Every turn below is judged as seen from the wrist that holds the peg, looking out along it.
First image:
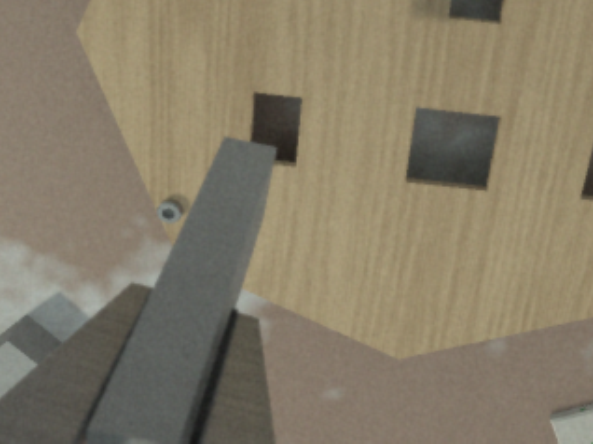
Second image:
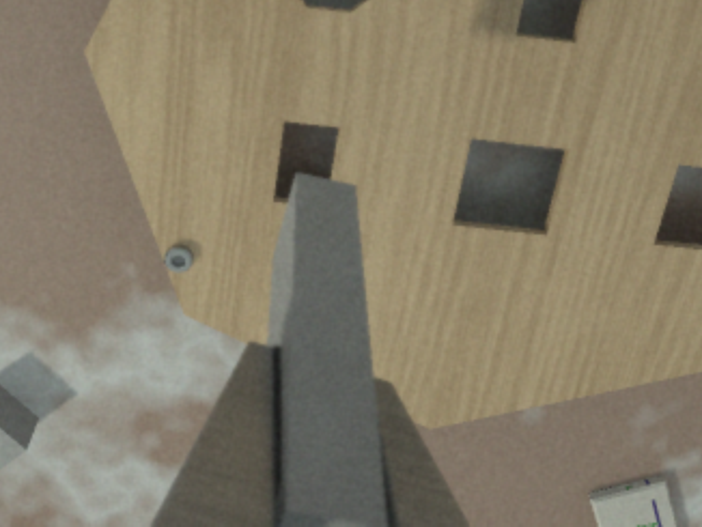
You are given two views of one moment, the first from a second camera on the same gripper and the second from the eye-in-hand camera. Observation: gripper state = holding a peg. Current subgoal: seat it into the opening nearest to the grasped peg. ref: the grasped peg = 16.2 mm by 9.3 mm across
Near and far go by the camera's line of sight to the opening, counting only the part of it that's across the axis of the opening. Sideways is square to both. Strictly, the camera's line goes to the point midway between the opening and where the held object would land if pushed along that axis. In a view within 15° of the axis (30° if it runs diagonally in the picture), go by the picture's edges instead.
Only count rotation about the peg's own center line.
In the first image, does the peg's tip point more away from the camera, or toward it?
away

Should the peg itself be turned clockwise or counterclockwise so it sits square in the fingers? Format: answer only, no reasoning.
clockwise

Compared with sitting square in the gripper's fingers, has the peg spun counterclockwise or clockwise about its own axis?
counterclockwise
